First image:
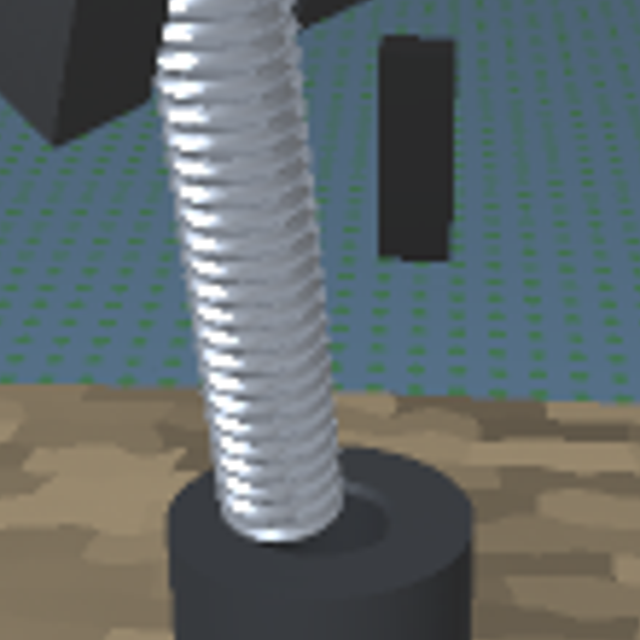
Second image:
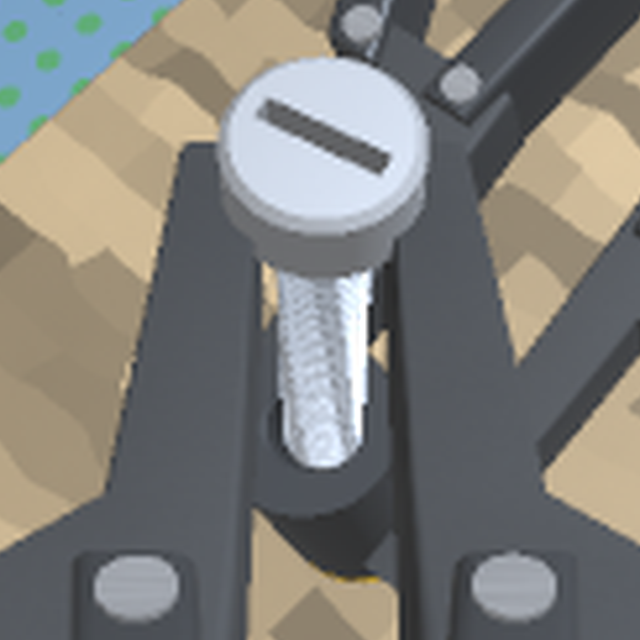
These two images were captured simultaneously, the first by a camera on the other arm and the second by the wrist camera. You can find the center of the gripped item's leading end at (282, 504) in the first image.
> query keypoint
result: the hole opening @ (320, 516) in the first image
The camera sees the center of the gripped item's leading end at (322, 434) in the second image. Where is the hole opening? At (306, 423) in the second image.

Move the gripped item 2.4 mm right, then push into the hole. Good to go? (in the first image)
Not yet. Swing the gripped item's tail end 4° right and 11° farther from the camera, pivoting on its tip. Then make that move, and push it straight in.
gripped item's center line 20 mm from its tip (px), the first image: (249, 236)
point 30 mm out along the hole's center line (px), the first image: (307, 52)
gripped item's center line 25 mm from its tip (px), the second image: (323, 326)
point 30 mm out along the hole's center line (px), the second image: (242, 327)
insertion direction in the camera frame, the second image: [0.26, 0.42, 0.87]
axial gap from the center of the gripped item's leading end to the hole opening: 0.9 mm
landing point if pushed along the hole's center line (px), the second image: (323, 437)
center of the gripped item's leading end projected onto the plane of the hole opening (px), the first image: (282, 516)
